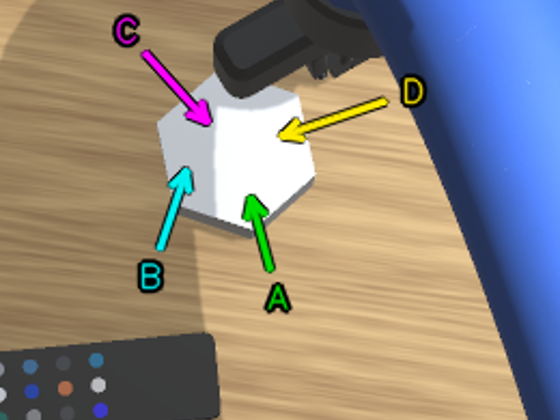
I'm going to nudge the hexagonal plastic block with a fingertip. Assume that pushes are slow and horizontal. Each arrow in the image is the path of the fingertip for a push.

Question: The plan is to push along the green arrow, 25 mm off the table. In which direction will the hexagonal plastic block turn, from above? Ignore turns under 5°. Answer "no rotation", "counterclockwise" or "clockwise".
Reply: no rotation
